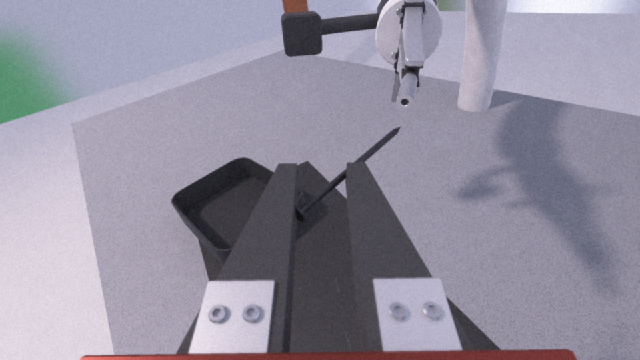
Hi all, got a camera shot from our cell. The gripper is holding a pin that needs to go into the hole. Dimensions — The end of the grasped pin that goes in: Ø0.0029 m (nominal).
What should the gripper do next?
Swing the pin's rear end 24° to the right, pivoting on its leading end. Move the pin 0.7 mm to the left and 1.2 mm further from the camera. Then slide it straight in.
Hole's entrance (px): [404, 102]
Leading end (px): [400, 127]
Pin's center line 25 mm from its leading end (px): [368, 153]
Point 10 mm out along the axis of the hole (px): [402, 112]
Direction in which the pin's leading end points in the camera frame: [0.67, -0.55, 0.50]
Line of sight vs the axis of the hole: 30°
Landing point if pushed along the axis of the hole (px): [406, 100]
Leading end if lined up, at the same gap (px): [398, 129]
